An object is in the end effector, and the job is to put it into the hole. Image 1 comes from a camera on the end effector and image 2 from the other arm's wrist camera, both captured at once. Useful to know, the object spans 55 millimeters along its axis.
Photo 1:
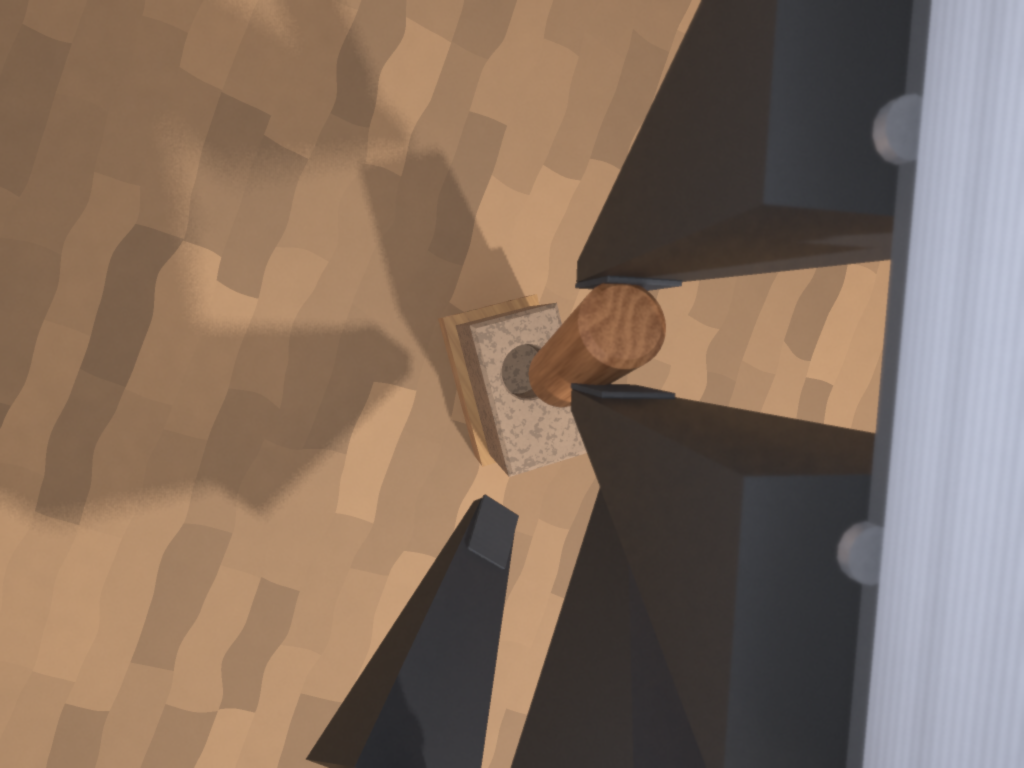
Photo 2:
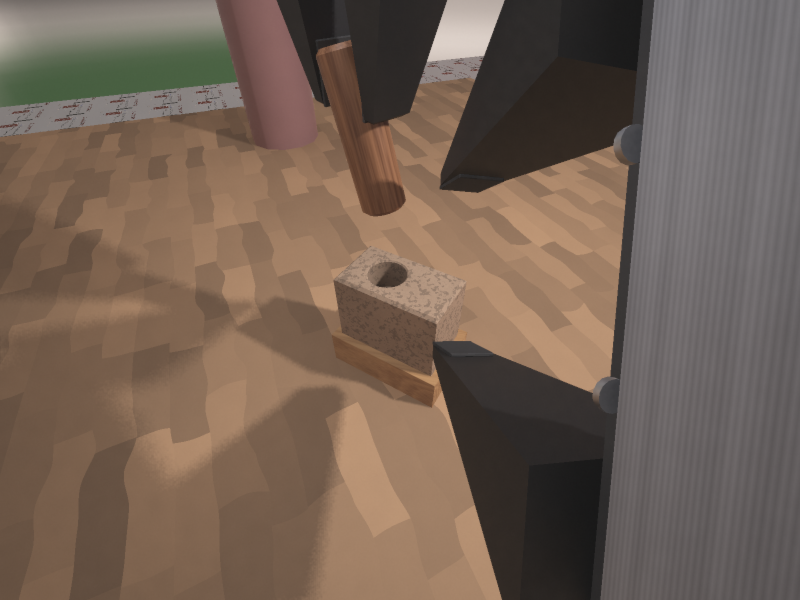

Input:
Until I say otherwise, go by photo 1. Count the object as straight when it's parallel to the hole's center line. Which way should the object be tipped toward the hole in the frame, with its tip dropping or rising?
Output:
rising

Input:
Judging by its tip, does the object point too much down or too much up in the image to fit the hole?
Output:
down

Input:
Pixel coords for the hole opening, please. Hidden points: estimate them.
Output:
(528, 371)

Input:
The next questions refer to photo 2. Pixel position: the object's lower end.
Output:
(384, 208)

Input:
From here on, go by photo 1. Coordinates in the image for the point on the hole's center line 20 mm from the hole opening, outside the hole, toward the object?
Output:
(544, 376)

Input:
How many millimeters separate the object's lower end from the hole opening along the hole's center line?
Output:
33.2 mm

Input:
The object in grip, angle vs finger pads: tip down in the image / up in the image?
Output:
Down

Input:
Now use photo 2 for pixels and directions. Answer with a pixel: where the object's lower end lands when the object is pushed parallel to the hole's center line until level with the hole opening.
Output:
(386, 271)

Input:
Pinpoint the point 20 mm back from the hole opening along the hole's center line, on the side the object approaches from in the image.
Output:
(386, 237)

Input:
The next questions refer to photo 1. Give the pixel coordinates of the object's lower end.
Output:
(559, 376)

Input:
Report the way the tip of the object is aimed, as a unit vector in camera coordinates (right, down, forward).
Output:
[-0.16, 0.17, 0.97]

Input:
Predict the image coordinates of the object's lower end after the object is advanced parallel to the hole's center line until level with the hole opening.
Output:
(530, 368)

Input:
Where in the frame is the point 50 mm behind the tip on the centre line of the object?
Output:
(616, 329)

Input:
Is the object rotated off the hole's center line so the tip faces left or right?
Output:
Right

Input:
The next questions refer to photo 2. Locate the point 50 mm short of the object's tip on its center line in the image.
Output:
(346, 62)

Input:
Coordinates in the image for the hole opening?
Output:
(387, 273)

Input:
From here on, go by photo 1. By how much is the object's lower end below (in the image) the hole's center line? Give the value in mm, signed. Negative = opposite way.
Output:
-0.9

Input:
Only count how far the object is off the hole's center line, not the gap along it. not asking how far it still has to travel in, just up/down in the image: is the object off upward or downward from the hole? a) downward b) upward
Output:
b

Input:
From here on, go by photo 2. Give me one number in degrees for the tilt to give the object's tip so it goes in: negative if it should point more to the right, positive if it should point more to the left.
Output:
+13°
